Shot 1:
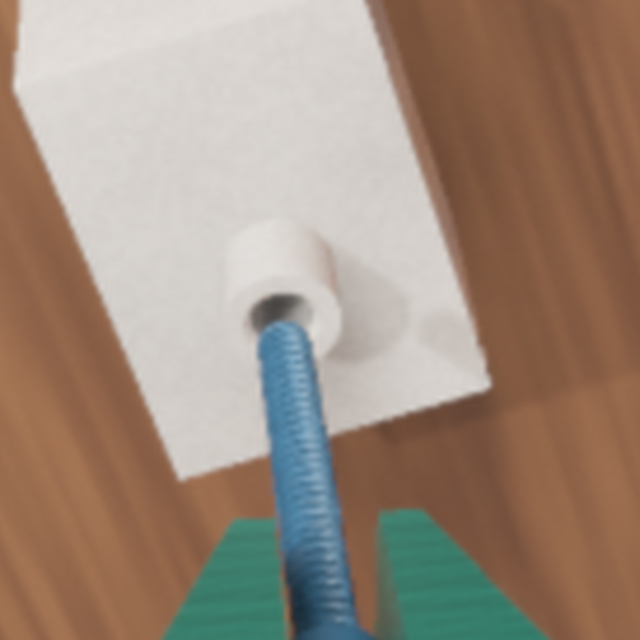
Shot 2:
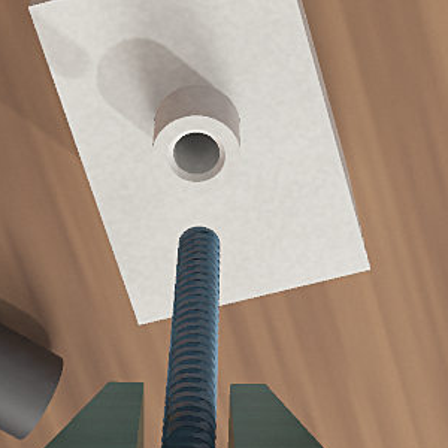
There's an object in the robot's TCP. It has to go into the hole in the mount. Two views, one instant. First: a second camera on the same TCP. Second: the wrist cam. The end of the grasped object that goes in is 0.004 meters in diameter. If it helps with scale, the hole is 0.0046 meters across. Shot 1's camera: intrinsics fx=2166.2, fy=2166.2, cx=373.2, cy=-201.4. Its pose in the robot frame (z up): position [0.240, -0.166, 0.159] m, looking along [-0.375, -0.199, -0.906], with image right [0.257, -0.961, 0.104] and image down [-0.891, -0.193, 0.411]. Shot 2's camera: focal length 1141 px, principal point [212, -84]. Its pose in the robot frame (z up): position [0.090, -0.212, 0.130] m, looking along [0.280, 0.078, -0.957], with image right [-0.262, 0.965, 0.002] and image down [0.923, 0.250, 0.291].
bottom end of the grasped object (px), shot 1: [283, 343]
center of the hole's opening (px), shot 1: [282, 323]
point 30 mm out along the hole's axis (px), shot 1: [315, 632]
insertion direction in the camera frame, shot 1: [-0.10, -0.41, 0.91]
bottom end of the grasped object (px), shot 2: [199, 243]
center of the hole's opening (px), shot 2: [196, 156]
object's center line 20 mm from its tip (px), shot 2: [191, 398]
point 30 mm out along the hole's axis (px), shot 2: [191, 359]
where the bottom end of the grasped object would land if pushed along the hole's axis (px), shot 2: [200, 197]
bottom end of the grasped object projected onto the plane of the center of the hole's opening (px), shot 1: [276, 273]
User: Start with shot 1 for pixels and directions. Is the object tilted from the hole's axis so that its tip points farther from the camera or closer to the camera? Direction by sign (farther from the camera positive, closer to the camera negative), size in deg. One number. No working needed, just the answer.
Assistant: +1
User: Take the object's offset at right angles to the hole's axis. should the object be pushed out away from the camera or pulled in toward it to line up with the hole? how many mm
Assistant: pushed out away from the camera, 4.6 mm
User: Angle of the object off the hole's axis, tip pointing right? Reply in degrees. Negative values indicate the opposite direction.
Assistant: -1
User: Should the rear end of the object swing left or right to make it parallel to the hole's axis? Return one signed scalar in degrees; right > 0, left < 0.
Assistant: -1
